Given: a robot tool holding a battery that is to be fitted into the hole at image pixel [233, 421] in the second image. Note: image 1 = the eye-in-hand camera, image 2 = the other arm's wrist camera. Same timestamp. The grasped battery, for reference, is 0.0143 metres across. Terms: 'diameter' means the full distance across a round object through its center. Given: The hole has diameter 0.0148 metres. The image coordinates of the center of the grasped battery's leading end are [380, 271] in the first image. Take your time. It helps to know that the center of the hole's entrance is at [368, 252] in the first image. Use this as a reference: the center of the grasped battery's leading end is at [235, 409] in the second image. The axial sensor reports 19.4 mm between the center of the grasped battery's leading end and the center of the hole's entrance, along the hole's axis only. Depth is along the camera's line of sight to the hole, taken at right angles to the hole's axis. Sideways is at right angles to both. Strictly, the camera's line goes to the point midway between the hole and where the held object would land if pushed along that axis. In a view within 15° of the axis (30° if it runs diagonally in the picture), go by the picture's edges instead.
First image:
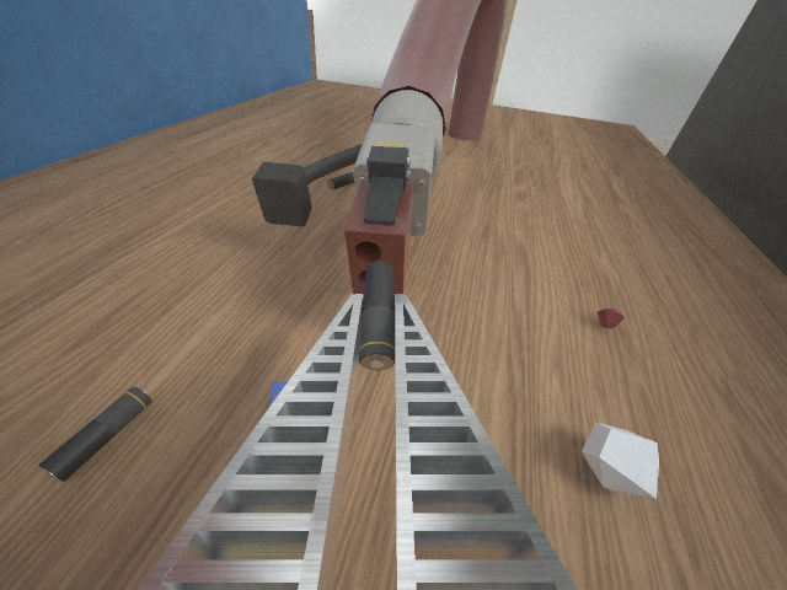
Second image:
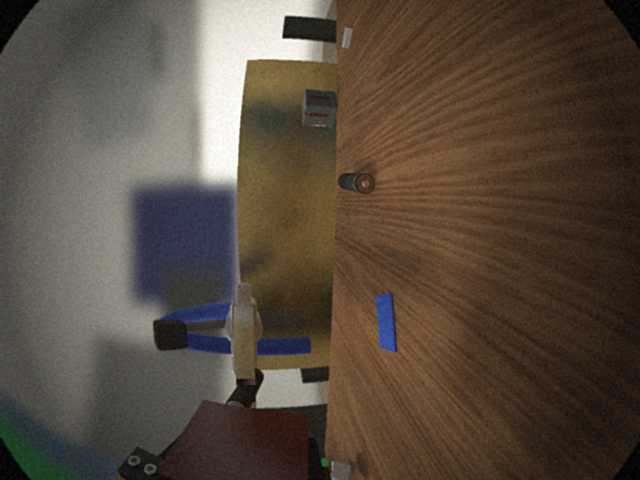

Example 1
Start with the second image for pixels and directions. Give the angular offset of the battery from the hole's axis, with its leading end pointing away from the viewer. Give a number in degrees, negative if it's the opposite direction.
-6

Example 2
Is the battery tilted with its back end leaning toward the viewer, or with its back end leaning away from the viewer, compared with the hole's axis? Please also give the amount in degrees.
6 degrees away

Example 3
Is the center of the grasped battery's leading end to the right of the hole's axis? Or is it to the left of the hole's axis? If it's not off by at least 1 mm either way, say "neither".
Left

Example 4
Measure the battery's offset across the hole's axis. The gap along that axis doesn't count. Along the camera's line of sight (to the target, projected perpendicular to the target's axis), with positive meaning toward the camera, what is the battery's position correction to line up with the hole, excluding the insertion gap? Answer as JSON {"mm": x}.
{"mm": 10.7}

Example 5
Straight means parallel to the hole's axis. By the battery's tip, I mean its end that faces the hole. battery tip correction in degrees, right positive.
4
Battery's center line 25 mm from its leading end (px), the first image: [378, 312]
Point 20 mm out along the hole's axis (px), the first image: [361, 278]
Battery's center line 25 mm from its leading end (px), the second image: [246, 390]
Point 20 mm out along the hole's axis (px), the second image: [243, 398]
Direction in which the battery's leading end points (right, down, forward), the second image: [0.02, -0.10, -0.99]
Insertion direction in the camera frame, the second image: [0.04, 0.02, -1.00]
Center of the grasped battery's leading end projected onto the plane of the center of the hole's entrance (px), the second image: [226, 431]
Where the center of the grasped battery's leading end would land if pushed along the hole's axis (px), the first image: [385, 245]
